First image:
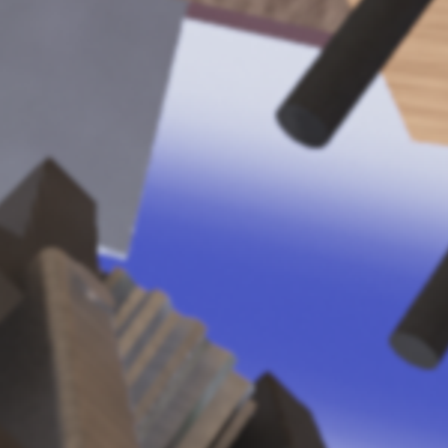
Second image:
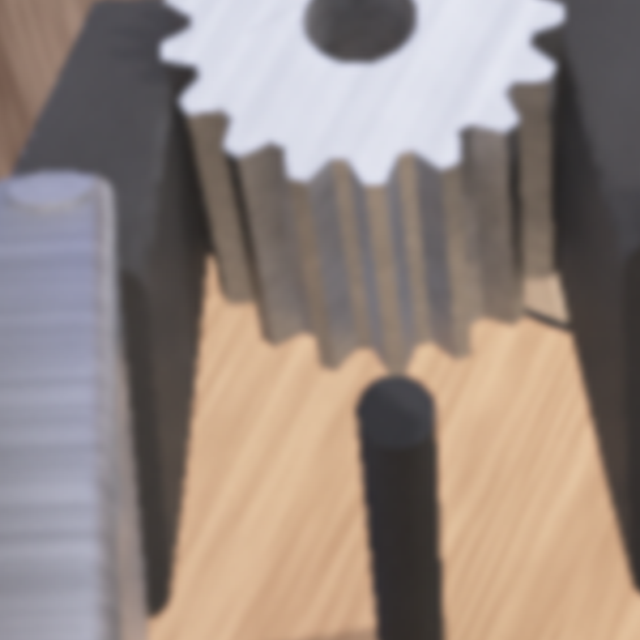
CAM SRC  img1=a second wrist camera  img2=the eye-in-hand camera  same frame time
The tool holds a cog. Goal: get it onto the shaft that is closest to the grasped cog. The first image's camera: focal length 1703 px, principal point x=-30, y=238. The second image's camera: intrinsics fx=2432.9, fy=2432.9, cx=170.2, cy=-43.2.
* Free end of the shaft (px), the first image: x=302, y=127
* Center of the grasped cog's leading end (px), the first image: x=145, y=337
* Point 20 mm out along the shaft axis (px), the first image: x=200, y=263
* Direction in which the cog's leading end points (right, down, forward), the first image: [0.59, -0.74, 0.32]
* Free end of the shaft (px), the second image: x=395, y=410
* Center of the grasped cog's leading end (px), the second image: x=383, y=217
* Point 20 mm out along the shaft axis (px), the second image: x=387, y=287
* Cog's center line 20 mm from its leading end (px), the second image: x=362, y=43
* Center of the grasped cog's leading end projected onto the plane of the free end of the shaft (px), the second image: x=395, y=411
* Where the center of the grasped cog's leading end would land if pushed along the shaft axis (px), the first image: x=302, y=127

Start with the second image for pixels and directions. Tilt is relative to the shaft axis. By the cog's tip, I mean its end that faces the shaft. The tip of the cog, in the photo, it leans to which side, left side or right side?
right

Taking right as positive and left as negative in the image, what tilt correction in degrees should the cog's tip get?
-2°

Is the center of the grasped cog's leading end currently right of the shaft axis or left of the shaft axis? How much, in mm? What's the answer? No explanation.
0 mm

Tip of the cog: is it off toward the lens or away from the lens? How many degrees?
Toward the lens, 3°

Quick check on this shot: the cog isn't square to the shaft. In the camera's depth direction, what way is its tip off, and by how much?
Toward the camera, 3°

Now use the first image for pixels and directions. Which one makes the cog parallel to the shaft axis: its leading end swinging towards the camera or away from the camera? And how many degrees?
Away, 3 degrees

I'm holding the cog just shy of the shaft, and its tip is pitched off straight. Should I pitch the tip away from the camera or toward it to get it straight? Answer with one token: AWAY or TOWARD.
AWAY
